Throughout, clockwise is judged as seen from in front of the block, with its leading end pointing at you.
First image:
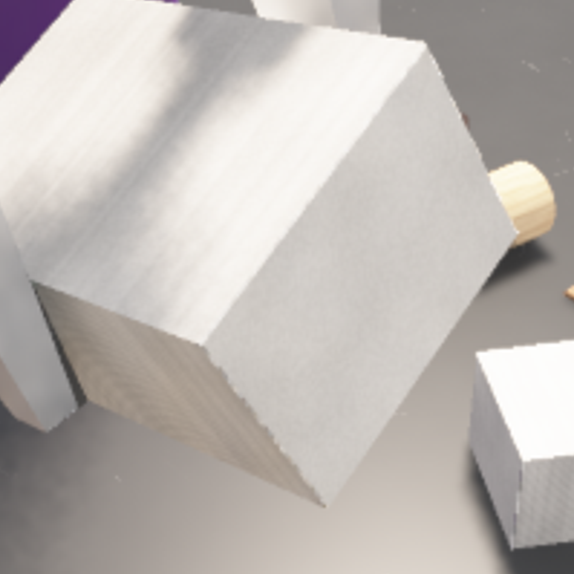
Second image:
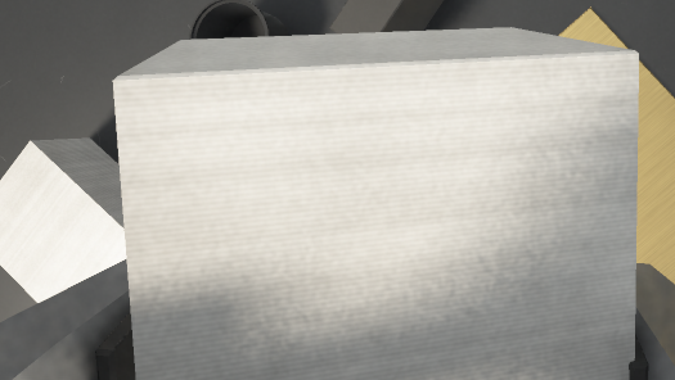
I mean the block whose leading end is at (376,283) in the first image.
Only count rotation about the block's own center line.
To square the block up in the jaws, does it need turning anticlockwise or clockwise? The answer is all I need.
Clockwise
